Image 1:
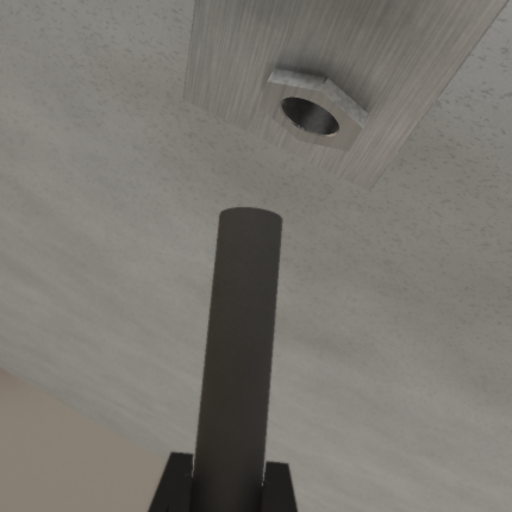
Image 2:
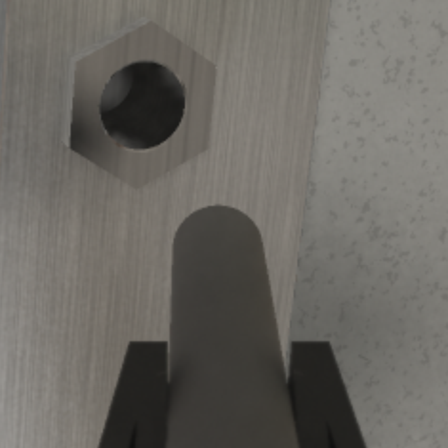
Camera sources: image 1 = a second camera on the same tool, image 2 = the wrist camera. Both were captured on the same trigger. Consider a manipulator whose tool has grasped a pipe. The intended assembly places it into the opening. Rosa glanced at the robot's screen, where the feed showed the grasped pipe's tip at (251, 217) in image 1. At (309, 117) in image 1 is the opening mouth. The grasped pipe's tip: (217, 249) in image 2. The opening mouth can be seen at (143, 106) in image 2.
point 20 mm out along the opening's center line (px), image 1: (264, 203)
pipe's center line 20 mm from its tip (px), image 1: (240, 334)
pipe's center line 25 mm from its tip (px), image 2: (222, 319)
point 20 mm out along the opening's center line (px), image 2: (198, 142)
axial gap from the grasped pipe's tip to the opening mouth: 27.6 mm
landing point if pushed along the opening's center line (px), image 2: (141, 186)
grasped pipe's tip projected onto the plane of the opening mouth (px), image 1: (316, 90)
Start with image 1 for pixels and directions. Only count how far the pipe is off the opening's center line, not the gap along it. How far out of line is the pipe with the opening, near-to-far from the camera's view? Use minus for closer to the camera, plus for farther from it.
-11.1 mm
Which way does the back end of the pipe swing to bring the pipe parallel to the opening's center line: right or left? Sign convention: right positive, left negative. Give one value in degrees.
-21
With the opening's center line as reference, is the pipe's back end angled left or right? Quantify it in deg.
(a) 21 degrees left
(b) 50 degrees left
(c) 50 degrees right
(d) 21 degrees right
d
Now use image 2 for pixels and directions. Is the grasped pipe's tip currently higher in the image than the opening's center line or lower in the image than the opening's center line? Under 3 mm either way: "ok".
lower
